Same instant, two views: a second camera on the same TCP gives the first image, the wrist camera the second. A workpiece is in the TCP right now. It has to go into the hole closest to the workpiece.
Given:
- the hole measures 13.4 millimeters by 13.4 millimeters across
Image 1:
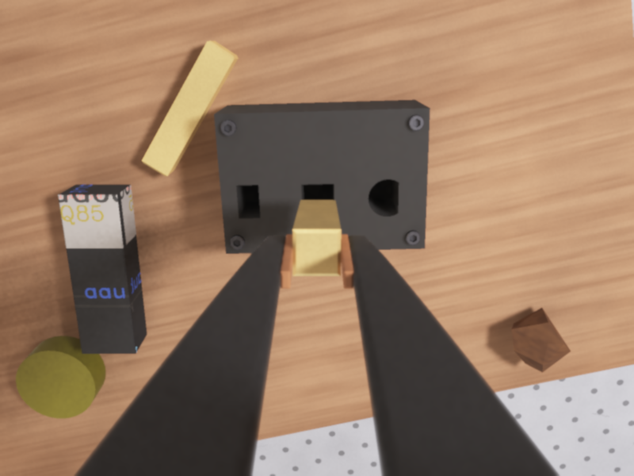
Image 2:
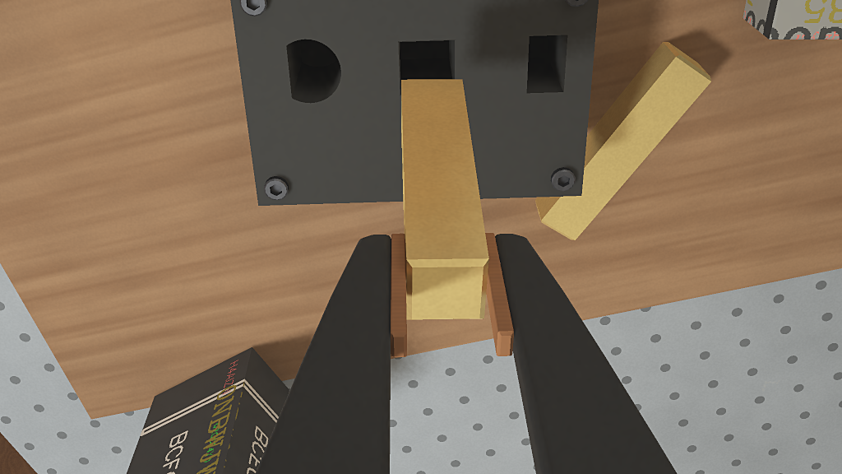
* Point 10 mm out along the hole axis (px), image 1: (317, 206)
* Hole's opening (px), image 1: (317, 200)
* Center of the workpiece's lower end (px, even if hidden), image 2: (431, 104)
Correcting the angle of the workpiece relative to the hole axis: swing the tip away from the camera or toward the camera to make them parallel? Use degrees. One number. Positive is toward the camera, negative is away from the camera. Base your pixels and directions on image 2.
-7.6
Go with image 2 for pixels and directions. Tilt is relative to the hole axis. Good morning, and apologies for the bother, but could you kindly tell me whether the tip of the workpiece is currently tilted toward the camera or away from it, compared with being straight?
Toward
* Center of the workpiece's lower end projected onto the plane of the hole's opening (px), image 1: (317, 200)
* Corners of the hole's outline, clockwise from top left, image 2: (399, 42), (454, 40), (454, 93), (401, 95)
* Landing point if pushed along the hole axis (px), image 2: (427, 67)
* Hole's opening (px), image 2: (427, 68)
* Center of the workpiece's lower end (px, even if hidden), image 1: (318, 216)
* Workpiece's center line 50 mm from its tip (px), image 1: (317, 244)
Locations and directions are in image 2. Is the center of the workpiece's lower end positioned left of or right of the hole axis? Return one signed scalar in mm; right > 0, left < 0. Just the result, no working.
0.0
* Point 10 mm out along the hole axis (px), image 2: (428, 82)
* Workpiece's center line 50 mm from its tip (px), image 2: (442, 246)
